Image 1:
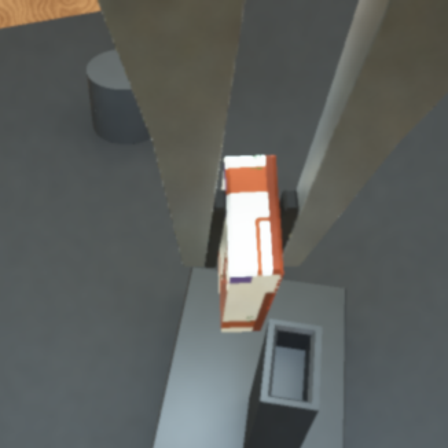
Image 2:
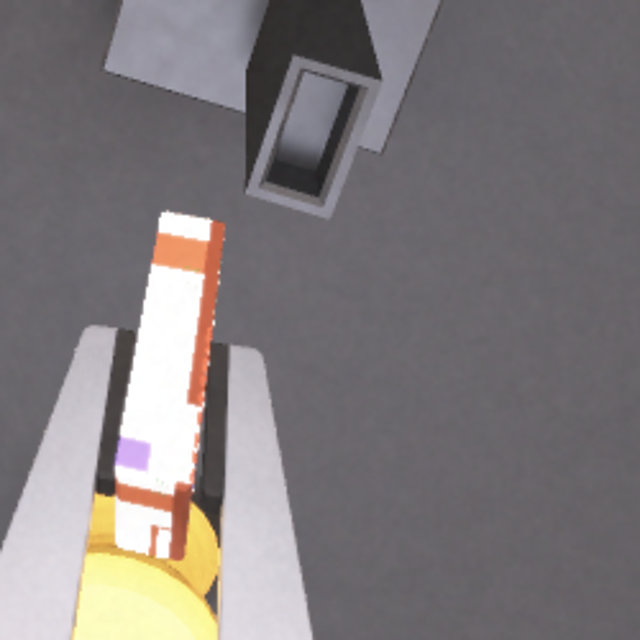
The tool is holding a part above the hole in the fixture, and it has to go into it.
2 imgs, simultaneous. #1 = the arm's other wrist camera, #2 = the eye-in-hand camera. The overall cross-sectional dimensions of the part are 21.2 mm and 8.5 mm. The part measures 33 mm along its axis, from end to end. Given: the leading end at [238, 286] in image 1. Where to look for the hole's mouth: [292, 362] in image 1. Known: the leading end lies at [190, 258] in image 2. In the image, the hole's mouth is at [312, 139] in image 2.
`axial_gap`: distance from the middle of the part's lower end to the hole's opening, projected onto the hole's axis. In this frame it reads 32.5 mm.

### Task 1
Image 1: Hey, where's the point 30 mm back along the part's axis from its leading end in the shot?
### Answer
[252, 221]

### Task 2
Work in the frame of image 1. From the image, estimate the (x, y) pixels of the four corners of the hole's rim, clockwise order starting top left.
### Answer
[278, 327], [311, 332], [308, 399], [271, 393]

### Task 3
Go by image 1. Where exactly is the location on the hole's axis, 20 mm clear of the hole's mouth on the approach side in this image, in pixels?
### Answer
[308, 316]

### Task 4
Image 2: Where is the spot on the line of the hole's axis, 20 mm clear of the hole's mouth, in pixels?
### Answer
[320, 211]

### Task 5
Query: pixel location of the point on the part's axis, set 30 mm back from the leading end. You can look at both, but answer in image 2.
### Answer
[154, 492]

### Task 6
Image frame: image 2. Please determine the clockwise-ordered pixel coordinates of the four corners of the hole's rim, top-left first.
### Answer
[304, 74], [360, 91], [319, 201], [265, 185]

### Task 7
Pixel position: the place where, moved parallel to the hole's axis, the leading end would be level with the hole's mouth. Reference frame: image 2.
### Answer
[200, 133]

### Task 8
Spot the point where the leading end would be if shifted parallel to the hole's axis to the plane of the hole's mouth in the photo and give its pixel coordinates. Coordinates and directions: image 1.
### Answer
[224, 367]

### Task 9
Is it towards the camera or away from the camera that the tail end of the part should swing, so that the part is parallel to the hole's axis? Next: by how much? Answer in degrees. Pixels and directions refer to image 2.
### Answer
towards, 20°

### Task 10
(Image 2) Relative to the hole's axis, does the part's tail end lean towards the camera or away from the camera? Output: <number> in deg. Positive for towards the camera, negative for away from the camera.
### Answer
-20

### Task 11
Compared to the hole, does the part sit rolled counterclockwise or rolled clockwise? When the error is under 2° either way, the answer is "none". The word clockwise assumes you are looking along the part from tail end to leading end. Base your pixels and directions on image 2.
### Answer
counterclockwise

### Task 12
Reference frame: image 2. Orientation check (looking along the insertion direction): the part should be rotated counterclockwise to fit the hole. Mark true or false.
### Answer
False

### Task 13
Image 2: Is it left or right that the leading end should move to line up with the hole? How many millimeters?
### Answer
right, 18.7 mm

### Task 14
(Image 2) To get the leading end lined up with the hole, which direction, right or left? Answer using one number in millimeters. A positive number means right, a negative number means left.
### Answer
18.7
